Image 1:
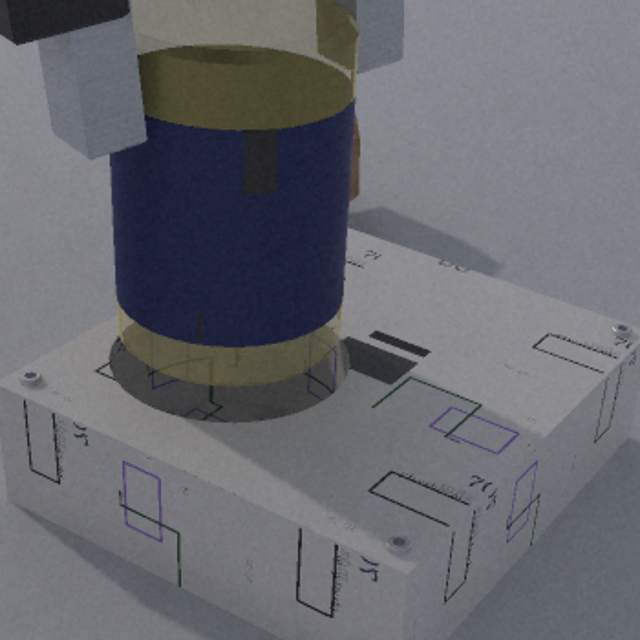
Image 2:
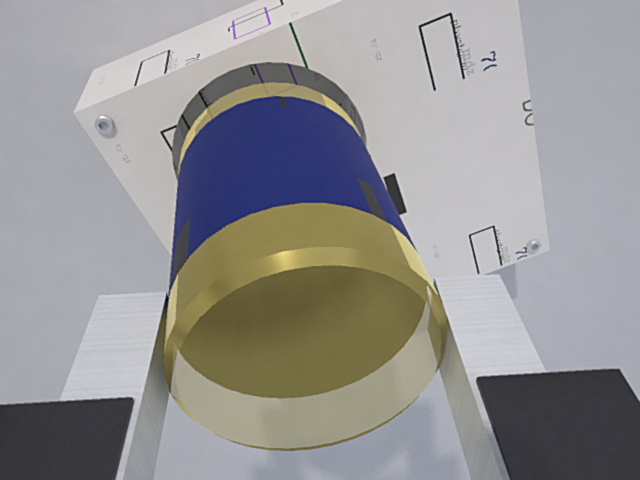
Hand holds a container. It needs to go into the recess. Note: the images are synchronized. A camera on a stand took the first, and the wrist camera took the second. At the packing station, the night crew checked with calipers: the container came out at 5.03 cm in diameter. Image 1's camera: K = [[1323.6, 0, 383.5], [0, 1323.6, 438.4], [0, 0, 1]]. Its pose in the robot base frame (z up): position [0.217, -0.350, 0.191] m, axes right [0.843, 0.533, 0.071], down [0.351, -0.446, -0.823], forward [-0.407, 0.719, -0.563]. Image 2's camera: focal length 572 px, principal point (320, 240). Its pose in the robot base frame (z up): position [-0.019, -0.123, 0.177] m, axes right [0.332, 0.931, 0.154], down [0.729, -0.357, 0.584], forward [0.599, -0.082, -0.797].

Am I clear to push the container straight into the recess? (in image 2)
Yes. It's lined up and straight, so slide it straight in.
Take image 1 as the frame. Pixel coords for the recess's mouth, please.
(230, 356)
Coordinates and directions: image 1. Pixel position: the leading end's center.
(230, 332)
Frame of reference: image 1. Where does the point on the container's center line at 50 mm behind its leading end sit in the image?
(232, 122)
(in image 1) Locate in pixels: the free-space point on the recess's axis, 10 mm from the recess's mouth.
(230, 318)
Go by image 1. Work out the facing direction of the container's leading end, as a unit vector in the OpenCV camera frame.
[-0.07, 0.83, 0.56]
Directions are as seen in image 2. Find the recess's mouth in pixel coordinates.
(271, 158)
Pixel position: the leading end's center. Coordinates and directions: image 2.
(273, 168)
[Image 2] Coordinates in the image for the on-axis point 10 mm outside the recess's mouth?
(275, 175)
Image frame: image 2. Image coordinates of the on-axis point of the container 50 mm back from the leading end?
(296, 286)
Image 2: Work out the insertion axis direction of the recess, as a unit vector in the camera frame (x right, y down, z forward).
[-0.15, -0.58, 0.80]
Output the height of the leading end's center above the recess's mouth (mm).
6.3 mm
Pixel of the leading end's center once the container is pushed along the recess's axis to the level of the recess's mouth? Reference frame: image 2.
(271, 157)
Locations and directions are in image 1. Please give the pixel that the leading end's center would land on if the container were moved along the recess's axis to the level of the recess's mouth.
(230, 356)
